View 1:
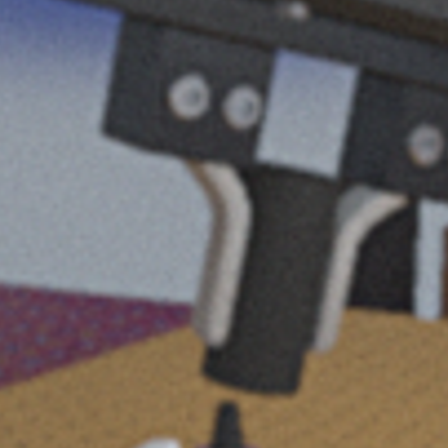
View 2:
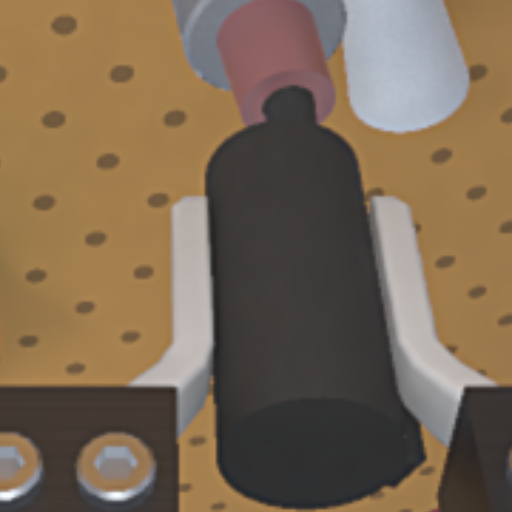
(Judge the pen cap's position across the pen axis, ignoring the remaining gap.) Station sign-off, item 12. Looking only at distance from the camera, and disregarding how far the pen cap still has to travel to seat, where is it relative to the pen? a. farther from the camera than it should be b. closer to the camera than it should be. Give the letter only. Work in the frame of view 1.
a
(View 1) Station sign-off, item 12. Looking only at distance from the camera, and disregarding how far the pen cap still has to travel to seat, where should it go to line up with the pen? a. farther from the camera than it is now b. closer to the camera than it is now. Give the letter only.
b
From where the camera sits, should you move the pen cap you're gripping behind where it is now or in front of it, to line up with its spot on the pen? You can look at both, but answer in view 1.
In front
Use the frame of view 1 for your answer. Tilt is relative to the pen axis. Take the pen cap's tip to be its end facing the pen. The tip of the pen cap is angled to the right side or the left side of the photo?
It is angled to the left side.
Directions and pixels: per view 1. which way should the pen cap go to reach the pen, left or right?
left
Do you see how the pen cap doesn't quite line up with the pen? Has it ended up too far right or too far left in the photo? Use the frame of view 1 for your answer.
It's ended up too far right.
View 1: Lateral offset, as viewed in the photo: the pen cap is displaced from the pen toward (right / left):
Right
